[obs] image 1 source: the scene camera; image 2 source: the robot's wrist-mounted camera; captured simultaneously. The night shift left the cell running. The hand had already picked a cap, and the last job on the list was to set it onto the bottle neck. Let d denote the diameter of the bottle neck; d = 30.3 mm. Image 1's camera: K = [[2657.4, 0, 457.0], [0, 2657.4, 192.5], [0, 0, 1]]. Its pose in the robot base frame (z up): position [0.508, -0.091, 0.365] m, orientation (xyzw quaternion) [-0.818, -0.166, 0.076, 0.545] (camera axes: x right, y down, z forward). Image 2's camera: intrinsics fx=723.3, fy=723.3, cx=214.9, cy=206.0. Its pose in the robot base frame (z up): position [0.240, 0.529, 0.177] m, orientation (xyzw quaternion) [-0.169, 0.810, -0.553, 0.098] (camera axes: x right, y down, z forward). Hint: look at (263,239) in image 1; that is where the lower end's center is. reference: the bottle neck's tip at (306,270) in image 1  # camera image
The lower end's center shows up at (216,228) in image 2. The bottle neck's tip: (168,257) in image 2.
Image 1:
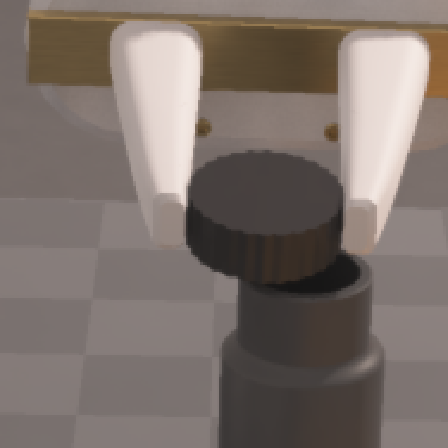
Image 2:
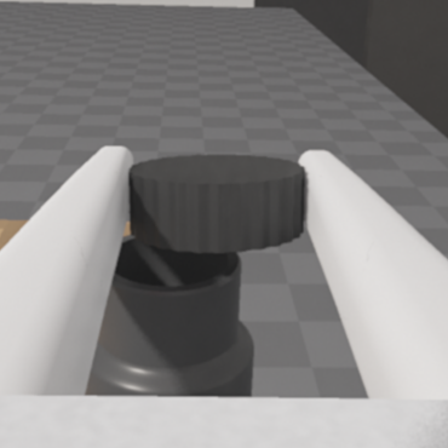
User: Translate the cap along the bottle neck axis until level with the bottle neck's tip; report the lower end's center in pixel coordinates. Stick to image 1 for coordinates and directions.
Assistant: (262,267)
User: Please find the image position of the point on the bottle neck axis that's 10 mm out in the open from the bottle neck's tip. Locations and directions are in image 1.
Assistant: (307,229)
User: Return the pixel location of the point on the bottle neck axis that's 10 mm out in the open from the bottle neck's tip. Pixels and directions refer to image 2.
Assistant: (168,212)
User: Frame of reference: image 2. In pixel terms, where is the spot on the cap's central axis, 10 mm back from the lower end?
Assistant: (216,179)
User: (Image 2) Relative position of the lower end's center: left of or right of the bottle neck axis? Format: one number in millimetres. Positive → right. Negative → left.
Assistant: +9.8
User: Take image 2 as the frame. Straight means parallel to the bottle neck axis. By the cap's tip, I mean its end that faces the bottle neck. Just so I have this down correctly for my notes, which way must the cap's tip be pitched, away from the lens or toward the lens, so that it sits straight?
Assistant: Away
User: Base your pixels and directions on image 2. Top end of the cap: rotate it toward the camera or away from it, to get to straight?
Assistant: Toward
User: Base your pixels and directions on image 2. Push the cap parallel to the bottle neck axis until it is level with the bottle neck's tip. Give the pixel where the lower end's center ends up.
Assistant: (215,260)
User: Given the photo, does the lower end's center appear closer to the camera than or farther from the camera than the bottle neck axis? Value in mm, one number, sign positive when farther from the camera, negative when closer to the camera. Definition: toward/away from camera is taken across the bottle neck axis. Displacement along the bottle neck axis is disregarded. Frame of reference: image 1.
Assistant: +0.6
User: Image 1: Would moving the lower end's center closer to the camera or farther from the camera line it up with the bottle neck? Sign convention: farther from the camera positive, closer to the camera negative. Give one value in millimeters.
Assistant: -0.6
